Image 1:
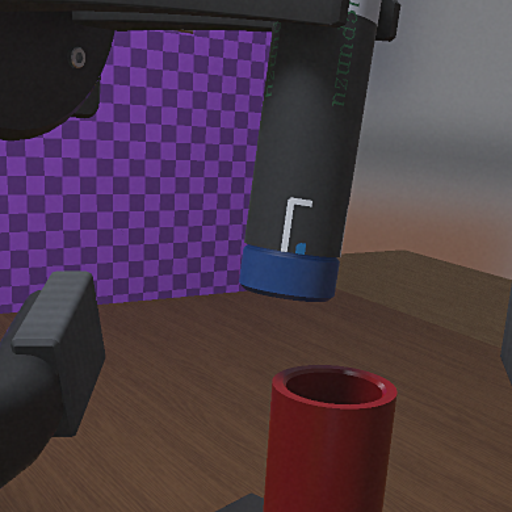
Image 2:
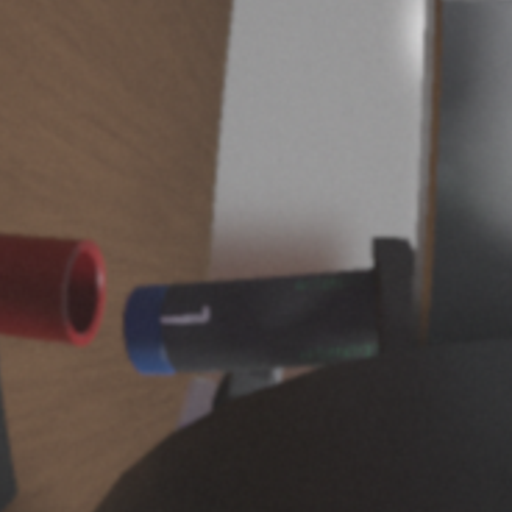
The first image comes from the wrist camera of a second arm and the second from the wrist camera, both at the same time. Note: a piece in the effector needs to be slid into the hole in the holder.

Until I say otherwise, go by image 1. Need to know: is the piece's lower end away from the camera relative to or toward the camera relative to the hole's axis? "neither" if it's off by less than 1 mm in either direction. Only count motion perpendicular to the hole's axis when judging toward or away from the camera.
away

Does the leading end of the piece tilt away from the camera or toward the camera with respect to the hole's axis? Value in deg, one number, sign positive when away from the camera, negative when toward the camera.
-7

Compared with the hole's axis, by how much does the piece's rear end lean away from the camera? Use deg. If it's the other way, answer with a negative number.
7

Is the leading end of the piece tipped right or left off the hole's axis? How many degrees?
4° left
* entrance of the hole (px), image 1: [334, 385]
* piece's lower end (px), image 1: [286, 293]
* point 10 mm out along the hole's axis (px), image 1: [339, 336]
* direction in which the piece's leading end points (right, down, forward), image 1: [-0.15, 0.97, 0.21]
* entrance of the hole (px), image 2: [85, 293]
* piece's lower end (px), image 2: [138, 329]
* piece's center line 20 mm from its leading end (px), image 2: [229, 325]
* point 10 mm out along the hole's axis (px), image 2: [125, 296]
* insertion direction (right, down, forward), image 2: [-1.00, -0.03, 0.04]
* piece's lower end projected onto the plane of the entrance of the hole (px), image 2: [66, 321]
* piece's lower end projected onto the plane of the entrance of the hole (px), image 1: [280, 375]

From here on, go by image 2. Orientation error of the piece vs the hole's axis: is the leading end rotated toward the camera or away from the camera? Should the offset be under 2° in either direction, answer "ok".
away

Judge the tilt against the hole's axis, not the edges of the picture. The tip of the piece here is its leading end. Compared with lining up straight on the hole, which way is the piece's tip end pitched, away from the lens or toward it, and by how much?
Away from the lens, 3°

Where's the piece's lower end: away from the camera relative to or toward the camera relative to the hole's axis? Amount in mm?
9.2 mm toward

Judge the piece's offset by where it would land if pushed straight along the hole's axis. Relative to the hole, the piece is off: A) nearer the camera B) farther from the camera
A
